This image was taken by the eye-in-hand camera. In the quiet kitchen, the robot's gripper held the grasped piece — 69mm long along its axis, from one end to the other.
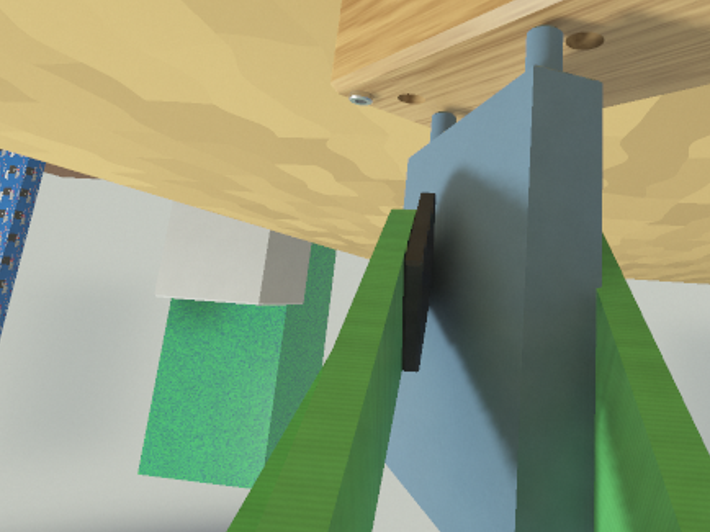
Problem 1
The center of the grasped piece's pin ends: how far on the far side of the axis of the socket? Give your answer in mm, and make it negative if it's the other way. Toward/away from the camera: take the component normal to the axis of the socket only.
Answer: 0.1
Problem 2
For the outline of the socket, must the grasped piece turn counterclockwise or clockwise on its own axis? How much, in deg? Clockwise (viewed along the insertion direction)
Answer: 23° clockwise
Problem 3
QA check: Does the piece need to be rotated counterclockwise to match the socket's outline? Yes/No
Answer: No
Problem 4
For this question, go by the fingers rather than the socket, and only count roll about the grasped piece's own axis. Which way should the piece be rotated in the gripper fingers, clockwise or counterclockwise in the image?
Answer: Counterclockwise
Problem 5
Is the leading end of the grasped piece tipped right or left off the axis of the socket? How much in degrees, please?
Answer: 0°
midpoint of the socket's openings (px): (484, 74)
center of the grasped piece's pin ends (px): (484, 81)
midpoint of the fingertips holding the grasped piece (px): (489, 245)
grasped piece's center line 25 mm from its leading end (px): (475, 220)
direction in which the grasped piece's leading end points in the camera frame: [0.07, -0.97, 0.23]
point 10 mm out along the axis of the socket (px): (481, 127)
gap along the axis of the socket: 1.3 mm
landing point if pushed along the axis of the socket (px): (485, 74)
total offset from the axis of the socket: 0.1 mm
